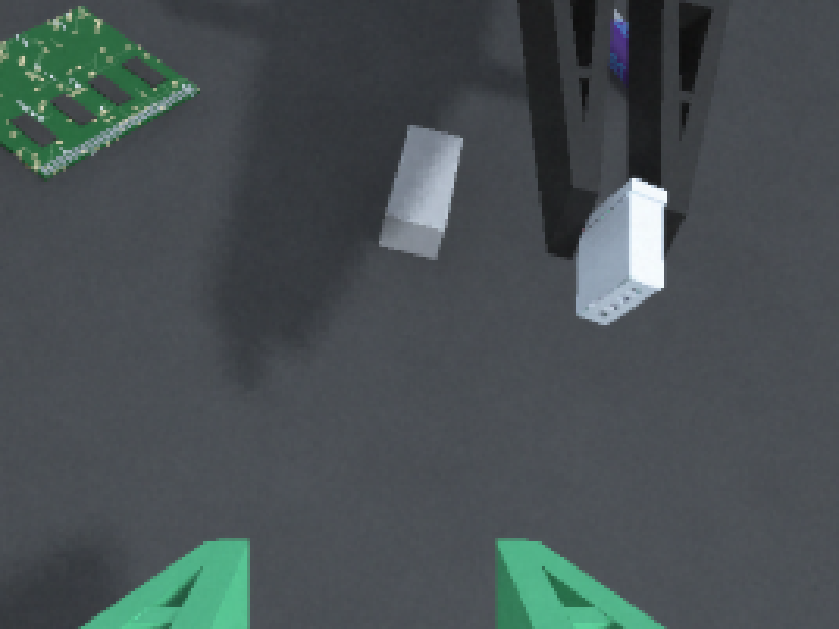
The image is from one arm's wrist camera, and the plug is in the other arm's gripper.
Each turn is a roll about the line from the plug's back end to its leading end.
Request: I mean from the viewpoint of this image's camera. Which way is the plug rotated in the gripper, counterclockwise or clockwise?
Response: clockwise
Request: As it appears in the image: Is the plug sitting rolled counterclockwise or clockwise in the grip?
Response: clockwise
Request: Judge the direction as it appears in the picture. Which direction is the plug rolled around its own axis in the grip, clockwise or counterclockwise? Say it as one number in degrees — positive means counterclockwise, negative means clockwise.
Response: -17
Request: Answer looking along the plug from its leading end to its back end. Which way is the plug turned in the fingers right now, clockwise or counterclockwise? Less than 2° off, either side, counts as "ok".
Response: clockwise
